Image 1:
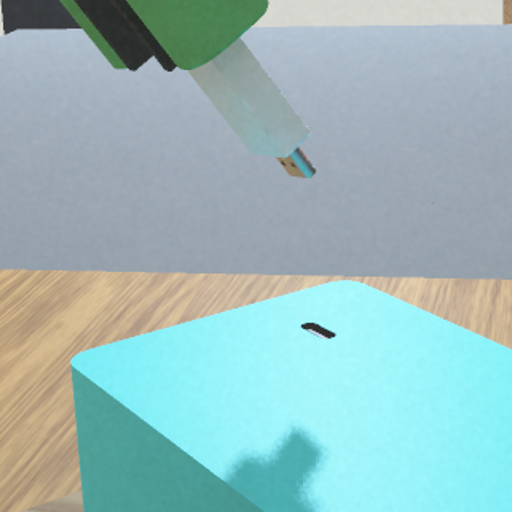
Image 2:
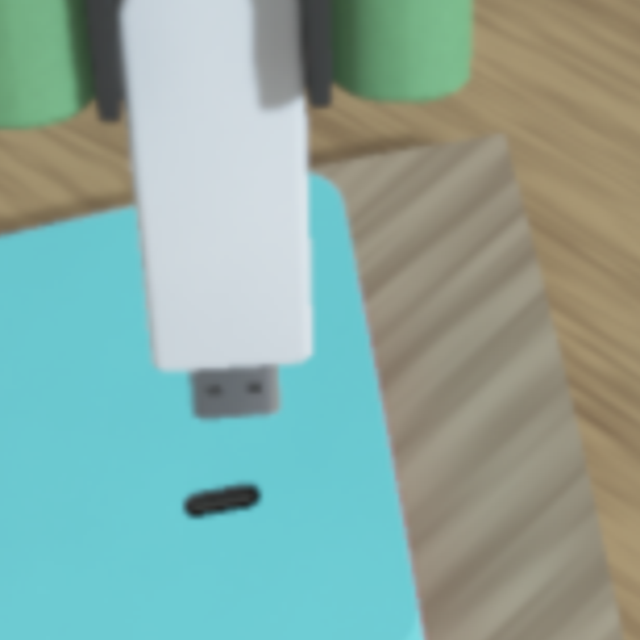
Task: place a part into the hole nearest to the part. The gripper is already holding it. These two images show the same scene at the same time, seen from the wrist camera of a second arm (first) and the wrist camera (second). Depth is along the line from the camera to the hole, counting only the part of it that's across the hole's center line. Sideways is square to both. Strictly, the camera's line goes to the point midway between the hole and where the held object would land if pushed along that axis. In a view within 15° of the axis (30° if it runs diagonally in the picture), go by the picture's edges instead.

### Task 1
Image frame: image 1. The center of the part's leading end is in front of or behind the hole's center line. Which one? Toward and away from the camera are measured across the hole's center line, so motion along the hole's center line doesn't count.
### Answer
Behind

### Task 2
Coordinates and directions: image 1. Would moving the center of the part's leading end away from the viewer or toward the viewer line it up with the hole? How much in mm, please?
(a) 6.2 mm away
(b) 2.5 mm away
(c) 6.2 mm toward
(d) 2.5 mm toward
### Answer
c

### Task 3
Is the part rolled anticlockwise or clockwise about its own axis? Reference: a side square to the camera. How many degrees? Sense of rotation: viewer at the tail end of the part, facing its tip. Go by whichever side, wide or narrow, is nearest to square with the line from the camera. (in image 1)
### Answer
Anticlockwise, 20°

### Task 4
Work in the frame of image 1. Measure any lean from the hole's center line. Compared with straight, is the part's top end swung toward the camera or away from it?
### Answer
The top end is swung toward the camera.

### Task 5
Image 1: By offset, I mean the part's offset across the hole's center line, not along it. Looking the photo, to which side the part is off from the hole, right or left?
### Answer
Left

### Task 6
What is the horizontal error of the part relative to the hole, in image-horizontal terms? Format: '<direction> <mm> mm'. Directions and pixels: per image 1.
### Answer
left 1.5 mm
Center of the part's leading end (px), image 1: [303, 173]
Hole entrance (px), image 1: [318, 330]
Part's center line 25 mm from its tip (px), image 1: [221, 65]
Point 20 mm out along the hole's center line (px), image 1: [313, 224]
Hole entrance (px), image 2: [221, 500]
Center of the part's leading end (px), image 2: [235, 412]
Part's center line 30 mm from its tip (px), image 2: [214, 107]
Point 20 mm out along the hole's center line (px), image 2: [186, 434]
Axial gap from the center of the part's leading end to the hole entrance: 27.8 mm
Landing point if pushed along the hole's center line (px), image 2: [276, 508]
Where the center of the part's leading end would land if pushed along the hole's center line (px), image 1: [309, 318]

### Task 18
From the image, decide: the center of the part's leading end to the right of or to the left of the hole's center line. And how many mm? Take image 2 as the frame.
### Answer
Right, 5.2 mm
